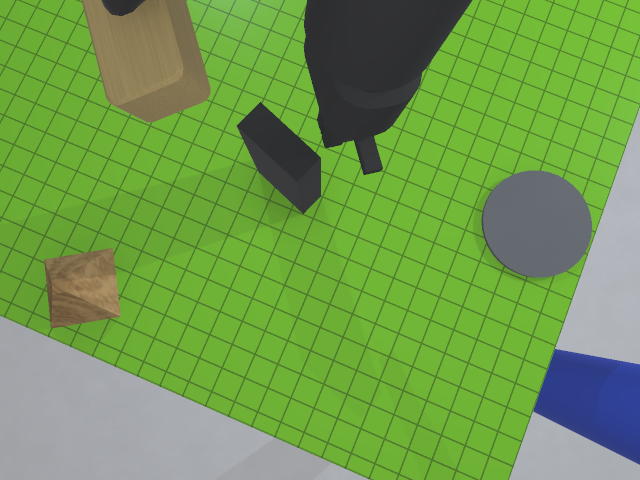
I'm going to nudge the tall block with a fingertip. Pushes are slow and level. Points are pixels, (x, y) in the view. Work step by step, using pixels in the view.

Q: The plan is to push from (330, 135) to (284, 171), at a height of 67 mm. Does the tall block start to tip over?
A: Center of mass: (284, 165)
The push is 67 mm up, and the edge of the base is 13 mm past the center of mass.
Tipping takes table friction over about 0.2, and most tables have more.
Answer: Yes.
